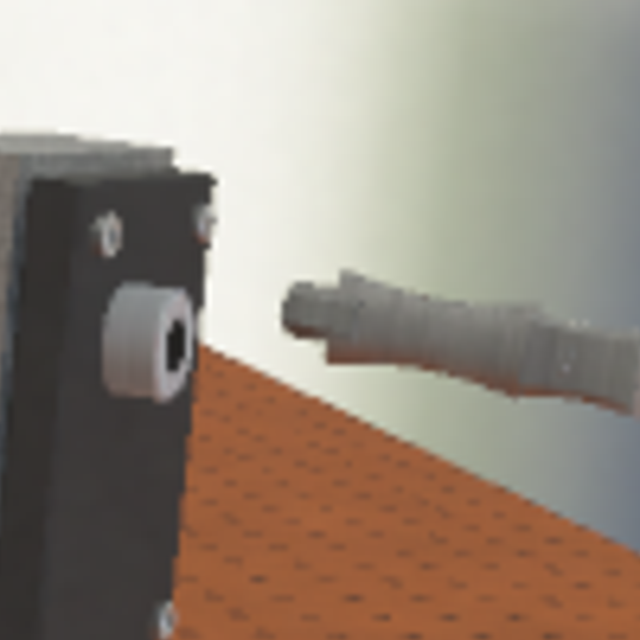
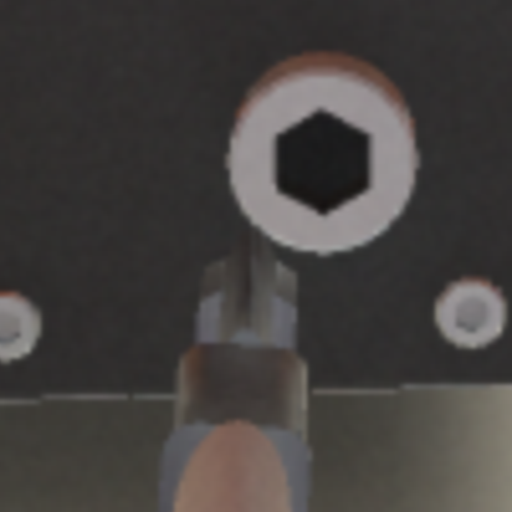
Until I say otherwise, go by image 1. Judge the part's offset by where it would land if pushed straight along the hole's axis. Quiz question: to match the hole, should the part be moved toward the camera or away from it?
Toward it

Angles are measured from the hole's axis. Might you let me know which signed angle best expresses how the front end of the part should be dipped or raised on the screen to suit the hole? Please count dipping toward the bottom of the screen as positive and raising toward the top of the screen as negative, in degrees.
+3°

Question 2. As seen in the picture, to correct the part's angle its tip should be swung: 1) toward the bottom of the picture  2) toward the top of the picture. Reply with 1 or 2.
1

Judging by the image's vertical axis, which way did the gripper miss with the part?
Up

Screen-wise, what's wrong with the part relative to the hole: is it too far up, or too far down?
It's too far up on the screen.
